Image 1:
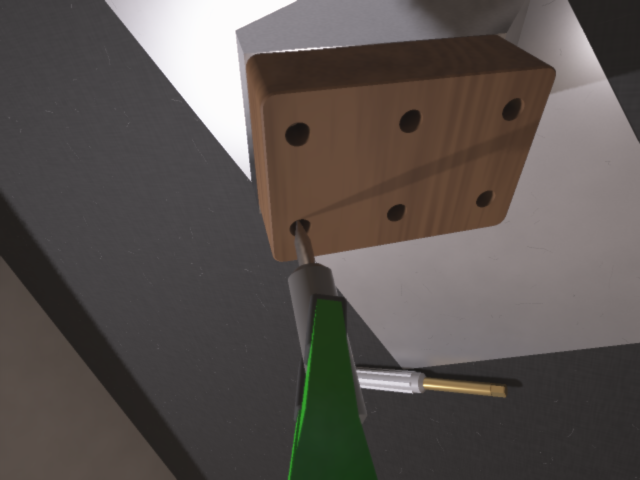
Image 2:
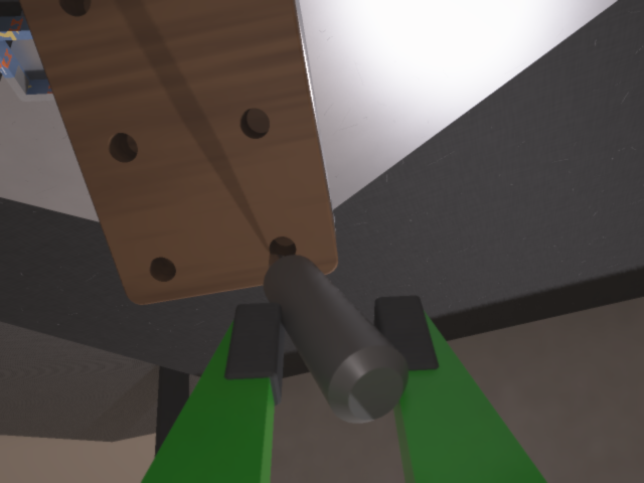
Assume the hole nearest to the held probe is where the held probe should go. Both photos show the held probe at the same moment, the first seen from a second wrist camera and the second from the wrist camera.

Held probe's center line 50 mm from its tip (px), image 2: [357, 369]
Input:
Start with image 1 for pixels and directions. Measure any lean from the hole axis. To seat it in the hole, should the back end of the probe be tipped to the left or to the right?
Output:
right
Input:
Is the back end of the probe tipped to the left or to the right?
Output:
left
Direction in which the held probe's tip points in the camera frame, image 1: [-0.21, -0.86, 0.47]
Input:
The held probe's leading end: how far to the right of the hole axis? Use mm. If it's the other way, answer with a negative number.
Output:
0.0
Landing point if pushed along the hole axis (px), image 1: [297, 220]
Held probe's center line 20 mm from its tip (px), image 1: [312, 285]
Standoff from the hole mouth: 0.3 mm
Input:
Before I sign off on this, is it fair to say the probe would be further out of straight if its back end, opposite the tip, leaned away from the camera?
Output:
Yes
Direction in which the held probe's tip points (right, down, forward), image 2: [-0.34, -0.30, 0.89]
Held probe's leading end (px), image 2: [270, 254]
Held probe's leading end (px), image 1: [297, 220]
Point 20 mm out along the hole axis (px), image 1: [317, 276]
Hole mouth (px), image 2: [282, 249]
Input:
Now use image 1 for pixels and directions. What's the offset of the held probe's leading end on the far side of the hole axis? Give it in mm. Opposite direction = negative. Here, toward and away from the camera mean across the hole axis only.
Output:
-3.1
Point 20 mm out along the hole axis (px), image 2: [275, 286]
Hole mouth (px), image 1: [300, 228]
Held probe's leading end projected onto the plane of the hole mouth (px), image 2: [270, 254]
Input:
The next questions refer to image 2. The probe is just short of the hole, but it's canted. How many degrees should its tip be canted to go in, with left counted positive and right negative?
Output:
-18°
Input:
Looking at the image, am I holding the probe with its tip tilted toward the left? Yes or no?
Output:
Yes
